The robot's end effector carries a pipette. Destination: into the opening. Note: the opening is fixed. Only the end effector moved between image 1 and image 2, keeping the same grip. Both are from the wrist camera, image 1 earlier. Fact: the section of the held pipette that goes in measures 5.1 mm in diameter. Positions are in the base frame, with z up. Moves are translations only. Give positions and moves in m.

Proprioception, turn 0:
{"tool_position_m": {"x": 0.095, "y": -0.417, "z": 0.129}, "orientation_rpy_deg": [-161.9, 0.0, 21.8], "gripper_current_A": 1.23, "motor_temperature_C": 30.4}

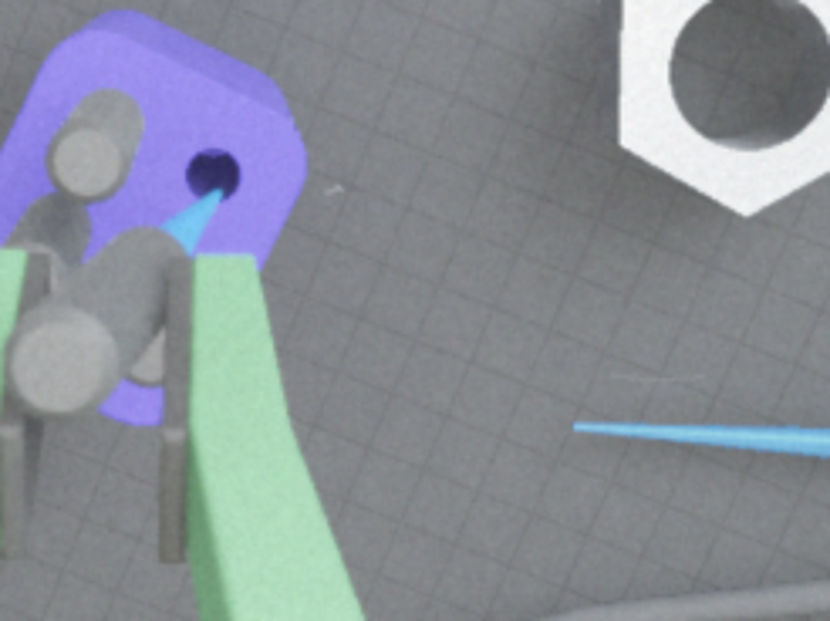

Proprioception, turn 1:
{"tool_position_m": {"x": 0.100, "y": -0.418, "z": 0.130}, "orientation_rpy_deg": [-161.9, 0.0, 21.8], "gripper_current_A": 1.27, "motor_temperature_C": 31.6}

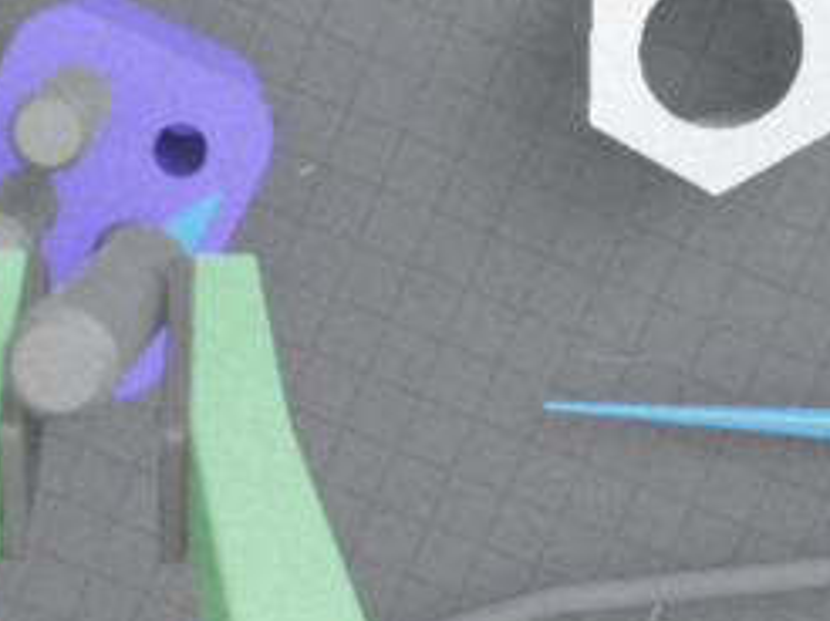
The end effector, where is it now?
{"x": 0.100, "y": -0.418, "z": 0.130}
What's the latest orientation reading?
[-161.9, 0.0, 21.8]
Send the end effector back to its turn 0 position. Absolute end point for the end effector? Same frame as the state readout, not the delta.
{"x": 0.095, "y": -0.417, "z": 0.129}
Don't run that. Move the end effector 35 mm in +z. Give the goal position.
{"x": 0.100, "y": -0.418, "z": 0.165}
